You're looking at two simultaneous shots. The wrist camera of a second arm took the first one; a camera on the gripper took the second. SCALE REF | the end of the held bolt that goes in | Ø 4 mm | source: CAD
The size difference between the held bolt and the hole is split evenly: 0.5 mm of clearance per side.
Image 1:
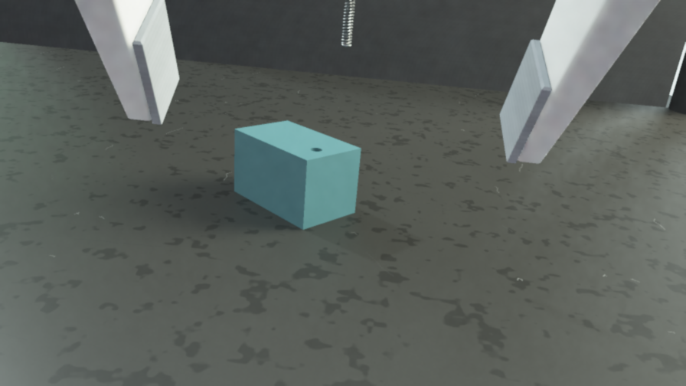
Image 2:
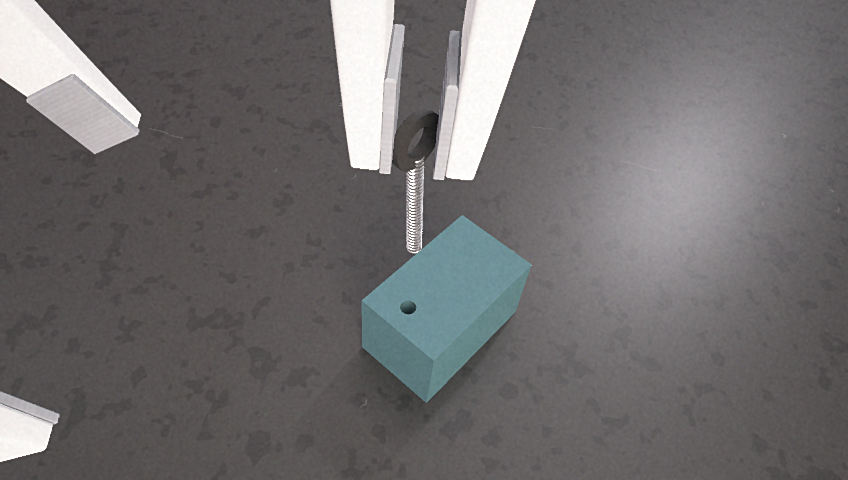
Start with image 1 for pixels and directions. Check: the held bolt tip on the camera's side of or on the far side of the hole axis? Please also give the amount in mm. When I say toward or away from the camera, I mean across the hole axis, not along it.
Camera's side, 1.3 mm
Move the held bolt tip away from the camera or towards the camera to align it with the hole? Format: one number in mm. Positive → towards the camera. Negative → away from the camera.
-1.3
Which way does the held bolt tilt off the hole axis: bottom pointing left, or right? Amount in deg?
0°
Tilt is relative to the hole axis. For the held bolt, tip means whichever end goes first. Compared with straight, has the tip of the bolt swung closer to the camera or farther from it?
farther
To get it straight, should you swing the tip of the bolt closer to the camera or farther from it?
closer
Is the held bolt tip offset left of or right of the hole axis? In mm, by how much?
Right, 8.9 mm
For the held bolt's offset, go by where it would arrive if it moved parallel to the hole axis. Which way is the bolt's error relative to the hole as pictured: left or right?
Right
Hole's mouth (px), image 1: (316, 149)
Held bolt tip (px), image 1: (346, 45)
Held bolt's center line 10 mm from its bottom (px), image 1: (348, 18)
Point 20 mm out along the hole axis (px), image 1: (319, 101)
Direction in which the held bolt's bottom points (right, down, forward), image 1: [-0.08, 0.90, 0.43]
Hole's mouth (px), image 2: (408, 307)
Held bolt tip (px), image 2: (414, 247)
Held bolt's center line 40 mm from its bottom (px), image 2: (415, 132)
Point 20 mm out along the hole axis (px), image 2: (411, 270)
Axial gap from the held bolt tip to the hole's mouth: 42.9 mm
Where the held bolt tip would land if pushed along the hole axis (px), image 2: (405, 332)
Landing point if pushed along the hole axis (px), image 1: (337, 152)
